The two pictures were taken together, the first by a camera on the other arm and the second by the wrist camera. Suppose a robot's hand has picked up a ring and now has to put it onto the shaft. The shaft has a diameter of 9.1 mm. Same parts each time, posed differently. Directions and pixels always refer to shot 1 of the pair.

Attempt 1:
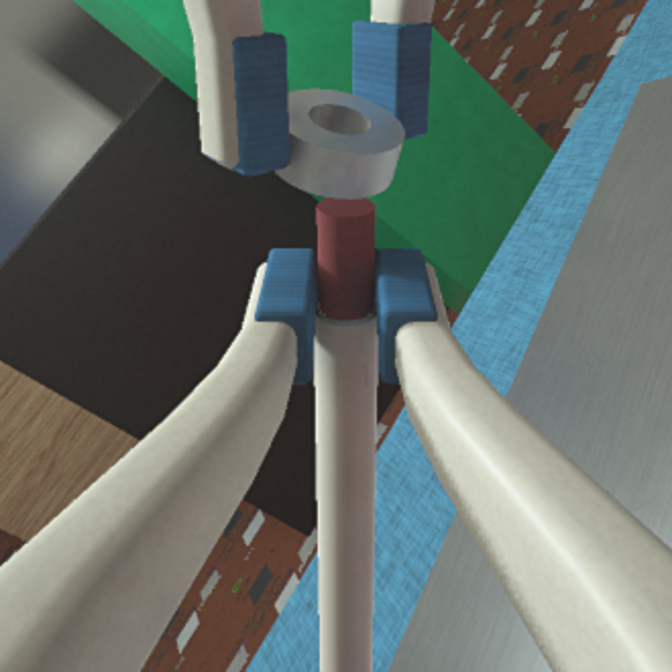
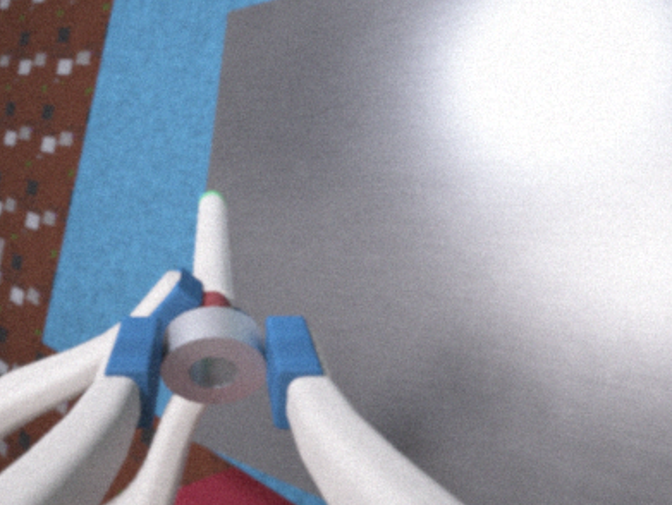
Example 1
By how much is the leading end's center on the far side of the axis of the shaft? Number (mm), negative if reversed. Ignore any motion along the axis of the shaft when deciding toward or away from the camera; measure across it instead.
3.5
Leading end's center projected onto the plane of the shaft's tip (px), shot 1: [330, 197]

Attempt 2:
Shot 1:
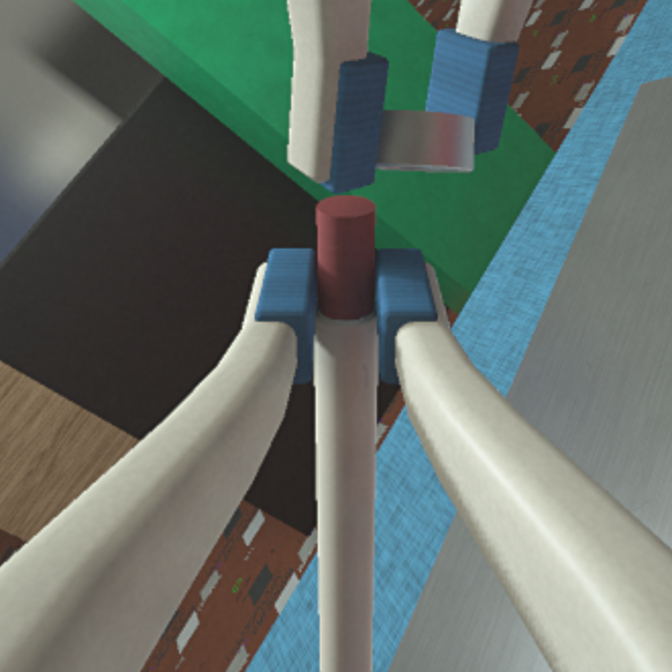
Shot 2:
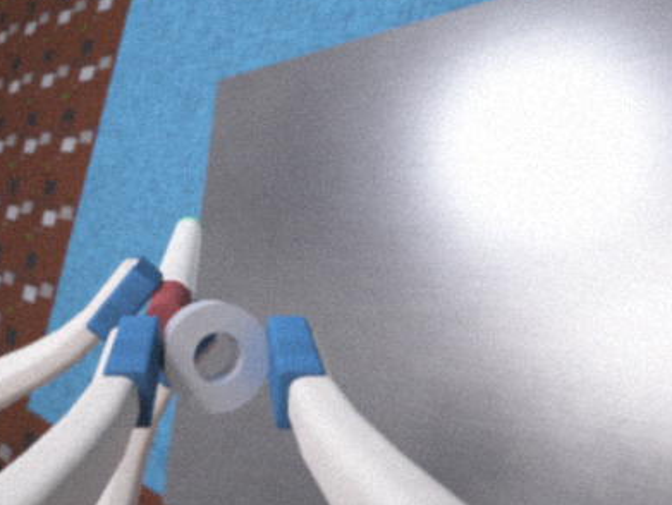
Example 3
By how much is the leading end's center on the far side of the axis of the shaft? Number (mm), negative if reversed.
3.2
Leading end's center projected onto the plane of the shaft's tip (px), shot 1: [405, 199]
